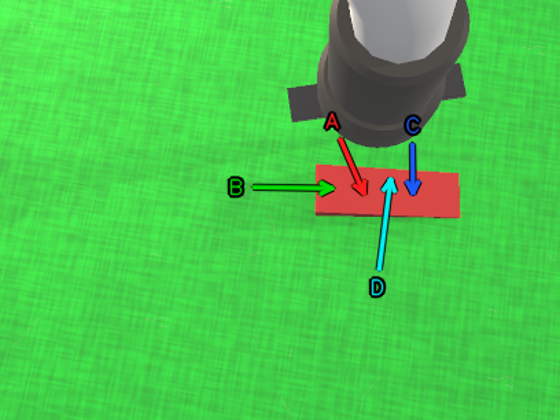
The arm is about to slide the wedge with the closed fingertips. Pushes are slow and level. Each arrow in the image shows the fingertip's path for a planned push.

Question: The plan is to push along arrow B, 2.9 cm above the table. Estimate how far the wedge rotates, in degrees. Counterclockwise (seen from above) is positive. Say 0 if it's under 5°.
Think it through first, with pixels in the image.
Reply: The push goes from (254, 187) to (331, 188).
In the image, it goes mostly right.
The center of mass is at (368, 192).
The push's line passes through the center of mass.
Pushing right, through the center of mass, slides it with almost no turn.
Answer: 0
